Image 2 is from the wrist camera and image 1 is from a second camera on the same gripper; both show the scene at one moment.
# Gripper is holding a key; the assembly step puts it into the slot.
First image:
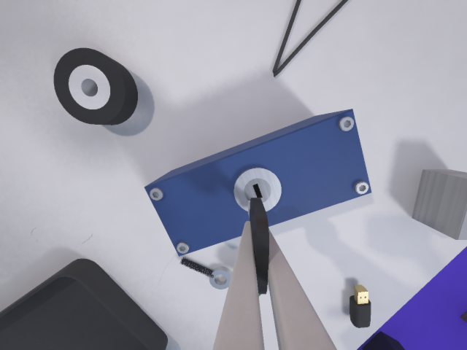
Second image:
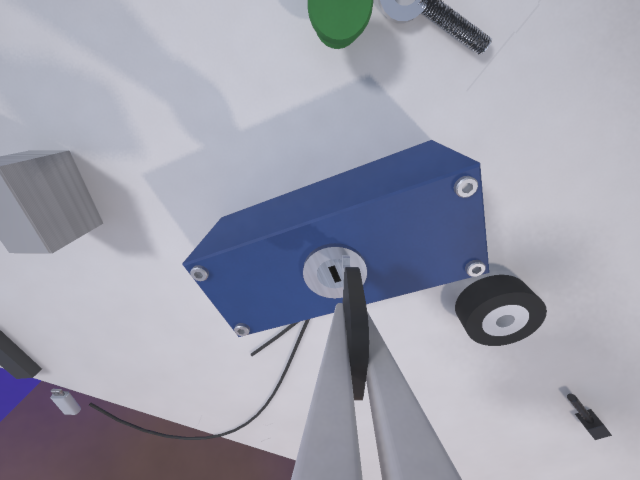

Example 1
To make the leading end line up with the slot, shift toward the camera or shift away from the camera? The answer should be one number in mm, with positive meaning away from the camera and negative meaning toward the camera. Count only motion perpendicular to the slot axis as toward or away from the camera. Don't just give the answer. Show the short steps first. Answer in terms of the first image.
The first image: leading end at (250, 205), slot at (257, 191)
The second image: leading end at (345, 257), slot at (334, 274)
Let g be the gap along the axis, d the offset away from the first image's camera, and s the offset to the right in the first image
s ≈ -5.4 mm
In the first image it looks 5.5 mm out along the axis: 0.33 g + 0.94 d + 0.08 s = 5.5
In the second image it looks -5.7 mm out along the axis: 0.61 g - 0.78 d + 0.17 s = -5.7
Solving: g = 0.2 mm, d = 6.3 mm
=> -6.3

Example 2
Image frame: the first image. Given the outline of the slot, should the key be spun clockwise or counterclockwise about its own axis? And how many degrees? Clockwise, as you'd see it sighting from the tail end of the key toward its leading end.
Counterclockwise, 21°
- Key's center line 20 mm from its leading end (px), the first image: (253, 224)
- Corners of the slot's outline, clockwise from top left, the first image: (252, 185), (257, 183), (262, 197), (257, 199)
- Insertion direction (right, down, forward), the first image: [0.01, -0.23, 0.97]
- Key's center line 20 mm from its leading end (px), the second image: (349, 295)
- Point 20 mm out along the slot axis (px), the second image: (336, 313)
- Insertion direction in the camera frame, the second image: [0.03, -0.50, 0.87]
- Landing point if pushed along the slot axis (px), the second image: (345, 257)
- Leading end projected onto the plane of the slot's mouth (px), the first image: (250, 205)
